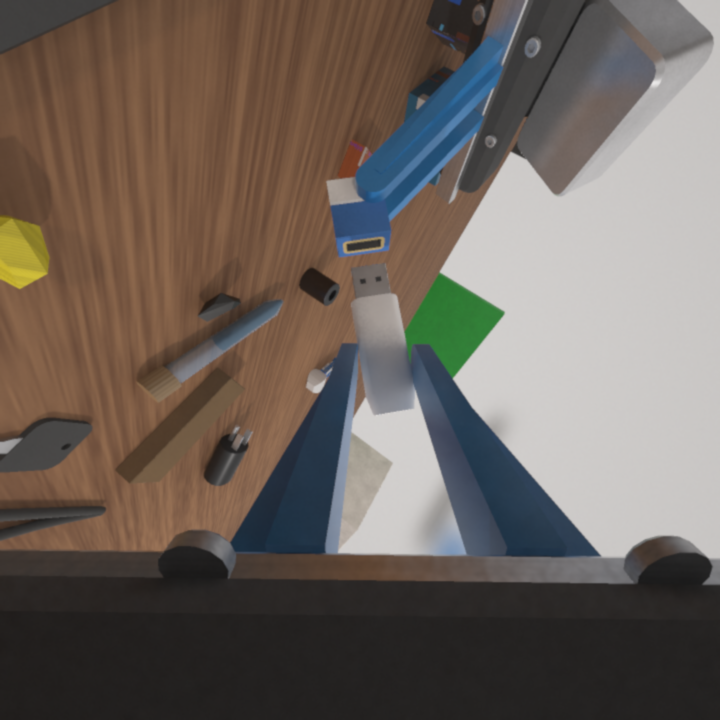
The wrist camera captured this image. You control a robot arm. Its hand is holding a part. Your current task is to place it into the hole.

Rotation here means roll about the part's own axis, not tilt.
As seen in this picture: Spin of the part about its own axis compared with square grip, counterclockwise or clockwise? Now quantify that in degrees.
clockwise, 0.7°
